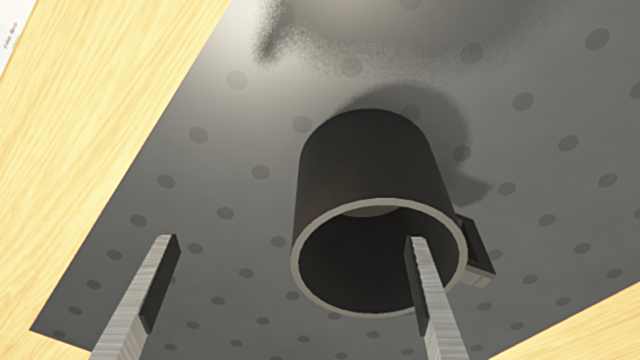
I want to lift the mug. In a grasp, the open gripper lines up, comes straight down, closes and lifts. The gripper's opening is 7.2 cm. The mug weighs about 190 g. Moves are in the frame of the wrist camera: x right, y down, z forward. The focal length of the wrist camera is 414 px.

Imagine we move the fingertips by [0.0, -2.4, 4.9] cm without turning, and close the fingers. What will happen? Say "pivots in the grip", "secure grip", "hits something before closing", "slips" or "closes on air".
hits something before closing
